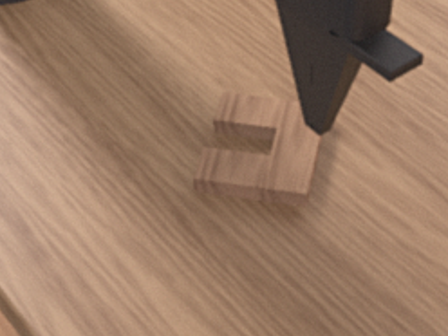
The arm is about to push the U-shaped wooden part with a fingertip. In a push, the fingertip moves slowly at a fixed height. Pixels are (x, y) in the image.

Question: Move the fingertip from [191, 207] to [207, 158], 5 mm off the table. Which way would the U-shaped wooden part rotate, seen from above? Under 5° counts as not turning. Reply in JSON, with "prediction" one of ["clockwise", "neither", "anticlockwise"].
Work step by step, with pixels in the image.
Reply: In the image, it goes mostly up.
The center of mass is at [267, 147].
The push's line passes left of the center of mass.
Pushing up, left of the center of mass, turns it clockwise.
Answer: {"prediction": "clockwise"}
